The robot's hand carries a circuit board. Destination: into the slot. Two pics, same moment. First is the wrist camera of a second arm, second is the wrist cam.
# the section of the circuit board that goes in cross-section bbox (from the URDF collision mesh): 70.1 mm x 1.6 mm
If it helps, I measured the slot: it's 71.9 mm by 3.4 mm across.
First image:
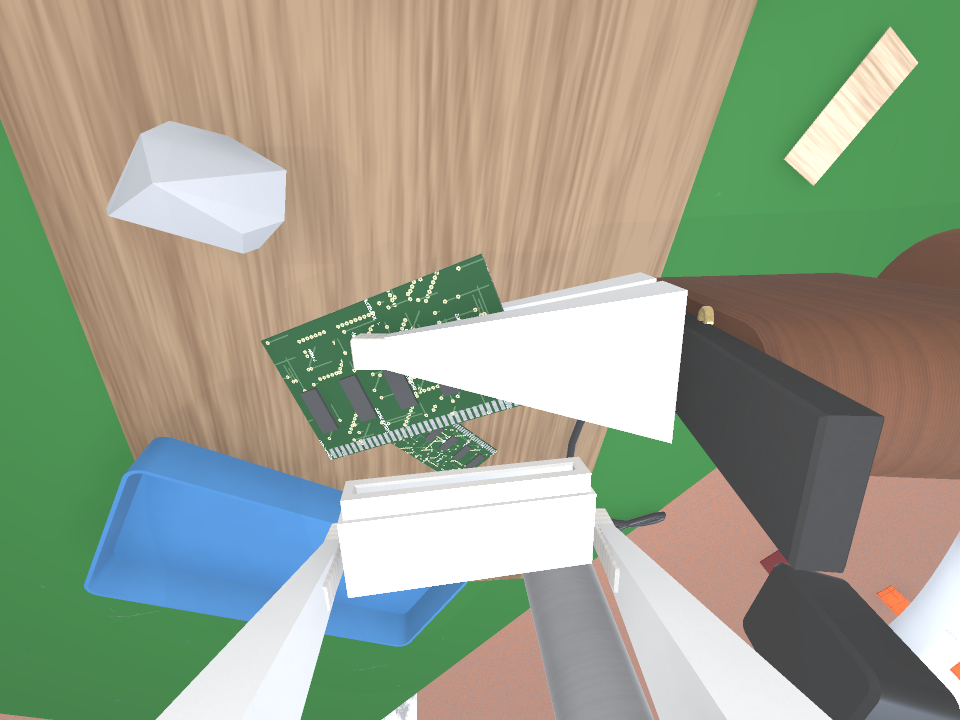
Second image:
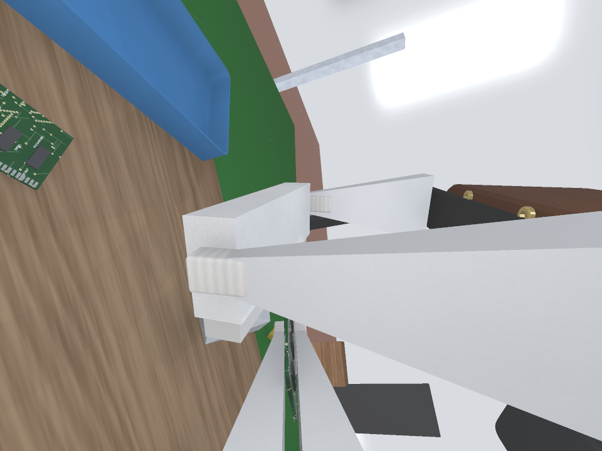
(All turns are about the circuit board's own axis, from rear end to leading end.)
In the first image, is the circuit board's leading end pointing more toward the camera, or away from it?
away

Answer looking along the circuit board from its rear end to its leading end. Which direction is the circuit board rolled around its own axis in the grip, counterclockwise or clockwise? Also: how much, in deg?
clockwise, 0.8°
